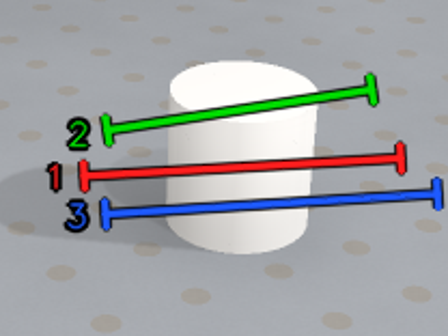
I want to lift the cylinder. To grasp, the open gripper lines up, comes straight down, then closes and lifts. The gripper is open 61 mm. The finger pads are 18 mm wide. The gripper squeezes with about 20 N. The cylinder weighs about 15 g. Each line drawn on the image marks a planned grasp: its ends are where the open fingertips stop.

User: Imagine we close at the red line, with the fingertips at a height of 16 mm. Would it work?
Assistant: Yes.
